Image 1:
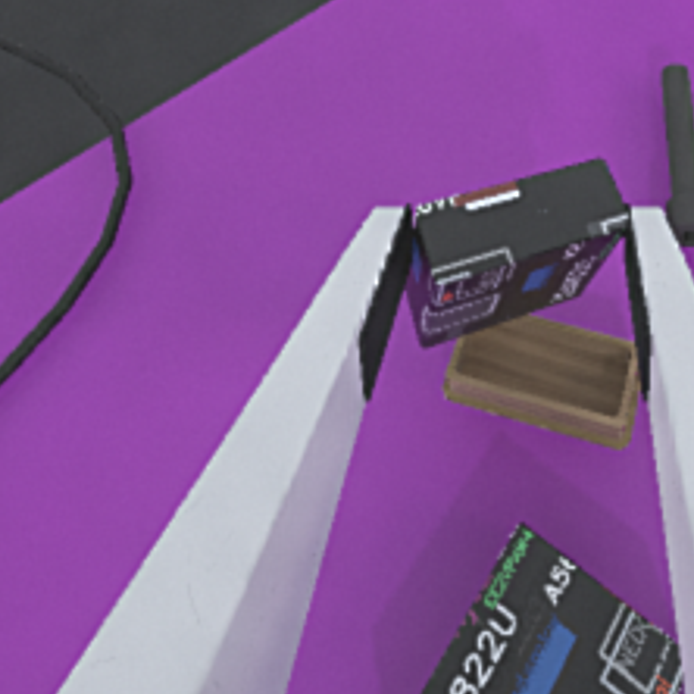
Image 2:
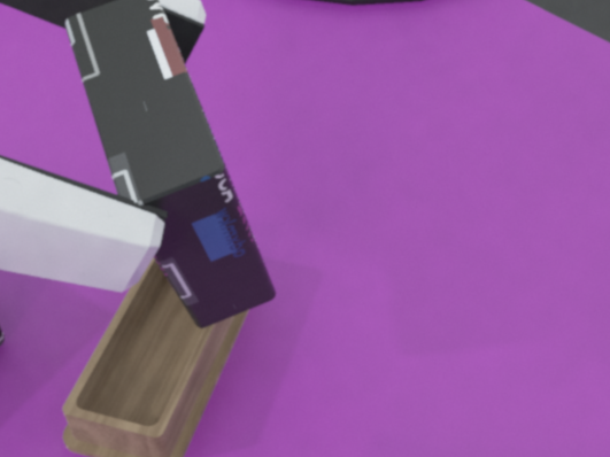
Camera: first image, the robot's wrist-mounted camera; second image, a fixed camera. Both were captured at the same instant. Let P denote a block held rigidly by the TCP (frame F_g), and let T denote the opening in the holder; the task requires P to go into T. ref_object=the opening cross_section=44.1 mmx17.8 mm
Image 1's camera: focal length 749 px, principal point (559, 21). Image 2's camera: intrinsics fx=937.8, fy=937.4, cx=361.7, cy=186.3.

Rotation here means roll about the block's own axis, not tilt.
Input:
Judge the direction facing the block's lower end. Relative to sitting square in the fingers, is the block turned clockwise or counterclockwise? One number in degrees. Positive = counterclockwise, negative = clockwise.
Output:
-21
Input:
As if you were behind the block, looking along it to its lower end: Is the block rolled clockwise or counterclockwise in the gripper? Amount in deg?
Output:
Counterclockwise, 21 degrees
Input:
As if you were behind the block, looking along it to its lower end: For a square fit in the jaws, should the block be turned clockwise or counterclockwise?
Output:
Clockwise
